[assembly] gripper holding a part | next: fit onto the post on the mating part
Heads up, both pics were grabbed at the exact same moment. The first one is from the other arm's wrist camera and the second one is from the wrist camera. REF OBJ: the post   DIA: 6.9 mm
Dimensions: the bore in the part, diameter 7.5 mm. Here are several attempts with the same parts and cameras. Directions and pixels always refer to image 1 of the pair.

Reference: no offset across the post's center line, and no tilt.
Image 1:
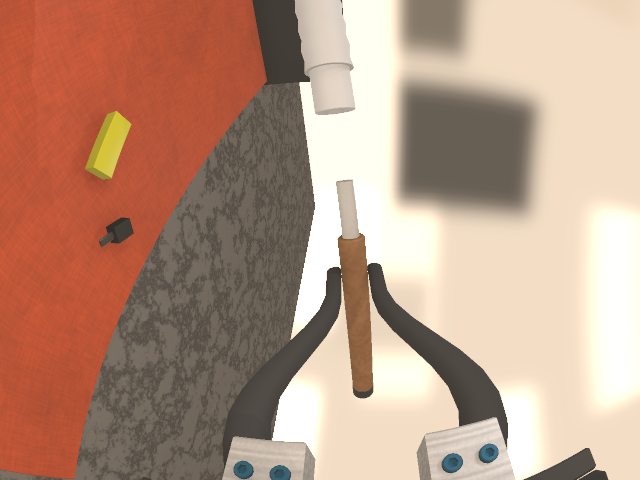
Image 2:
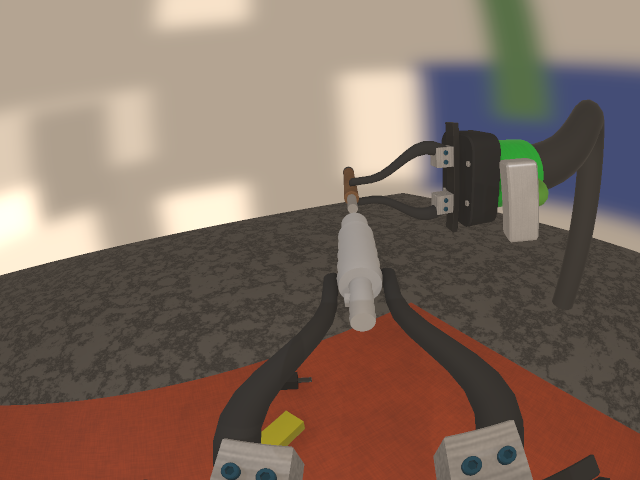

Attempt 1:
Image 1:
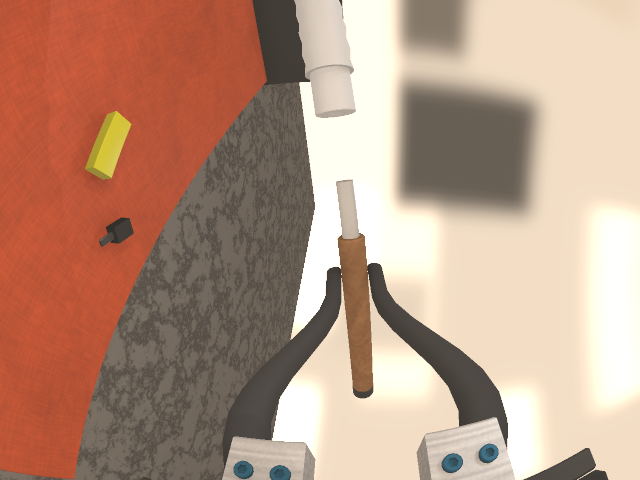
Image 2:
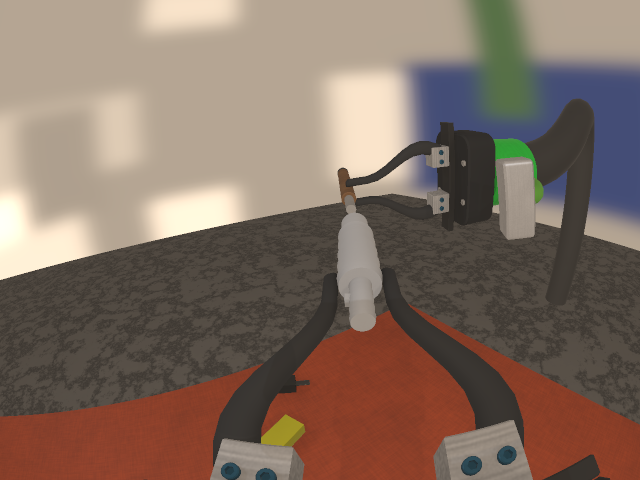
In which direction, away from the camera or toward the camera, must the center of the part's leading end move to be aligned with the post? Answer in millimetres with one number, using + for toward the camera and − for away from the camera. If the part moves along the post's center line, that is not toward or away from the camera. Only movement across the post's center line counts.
0.0
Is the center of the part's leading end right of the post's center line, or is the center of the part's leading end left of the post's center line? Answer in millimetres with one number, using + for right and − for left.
0.0
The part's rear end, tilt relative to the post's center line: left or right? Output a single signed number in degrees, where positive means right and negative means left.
0

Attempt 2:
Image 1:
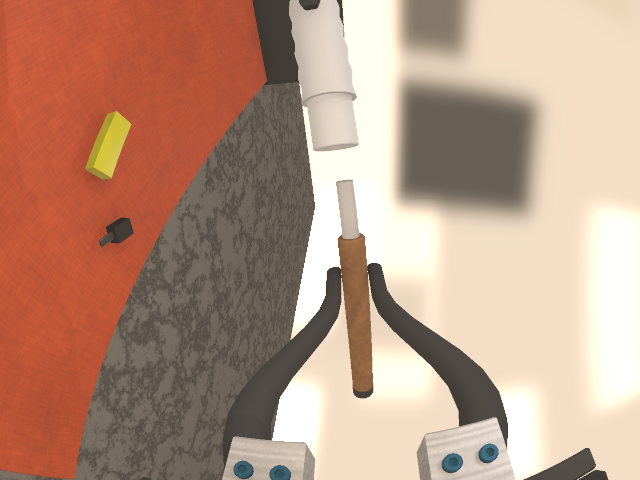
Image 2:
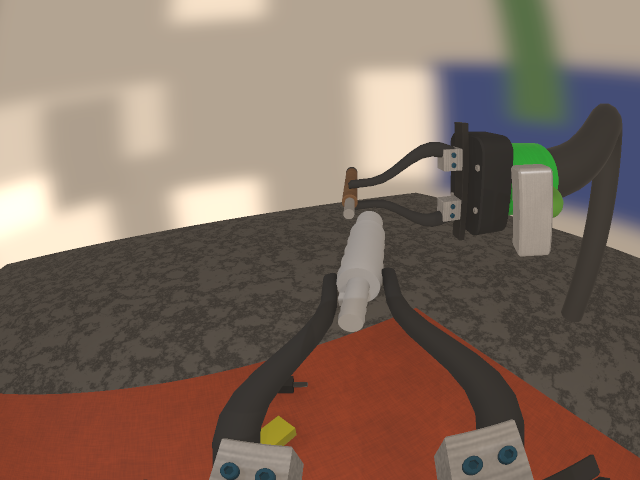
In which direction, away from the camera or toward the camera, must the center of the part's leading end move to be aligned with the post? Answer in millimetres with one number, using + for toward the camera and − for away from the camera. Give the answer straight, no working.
-12.5
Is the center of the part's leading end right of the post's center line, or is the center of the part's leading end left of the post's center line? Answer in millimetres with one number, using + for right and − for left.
-1.5
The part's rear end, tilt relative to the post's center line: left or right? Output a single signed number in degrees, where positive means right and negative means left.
0
